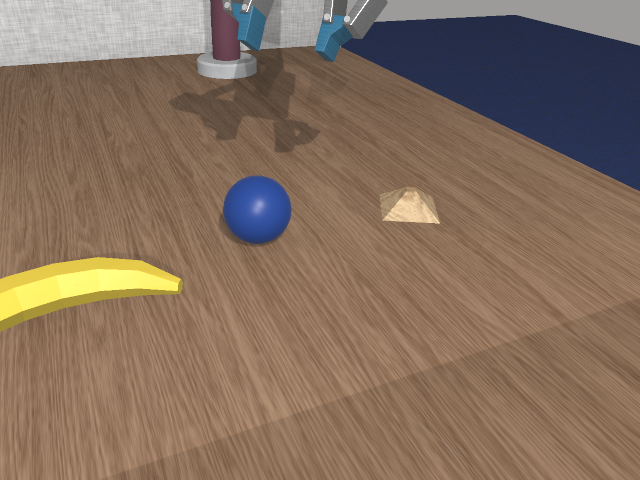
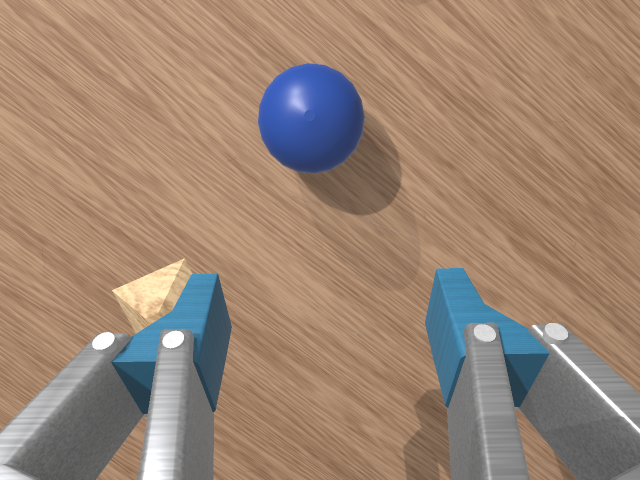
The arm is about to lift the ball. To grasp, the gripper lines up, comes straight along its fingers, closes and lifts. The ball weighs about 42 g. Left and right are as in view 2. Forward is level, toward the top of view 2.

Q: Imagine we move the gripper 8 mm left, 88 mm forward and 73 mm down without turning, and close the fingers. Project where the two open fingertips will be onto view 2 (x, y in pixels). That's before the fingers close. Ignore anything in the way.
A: (236, 32) and (376, 28)

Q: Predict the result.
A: The fingers miss it, and close on air.

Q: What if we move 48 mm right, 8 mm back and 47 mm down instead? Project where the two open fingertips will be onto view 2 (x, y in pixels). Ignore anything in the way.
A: (378, 281) and (525, 278)

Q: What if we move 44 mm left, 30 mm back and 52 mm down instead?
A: (149, 329) and (287, 326)

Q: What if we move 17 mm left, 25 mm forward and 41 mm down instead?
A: (200, 196) and (357, 192)

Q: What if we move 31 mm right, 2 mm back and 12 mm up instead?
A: (339, 326) and (567, 321)

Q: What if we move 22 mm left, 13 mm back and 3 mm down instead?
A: (152, 342) and (346, 338)

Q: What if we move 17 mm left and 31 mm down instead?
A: (195, 272) and (358, 268)

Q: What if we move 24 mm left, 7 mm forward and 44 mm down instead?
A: (187, 243) and (338, 239)
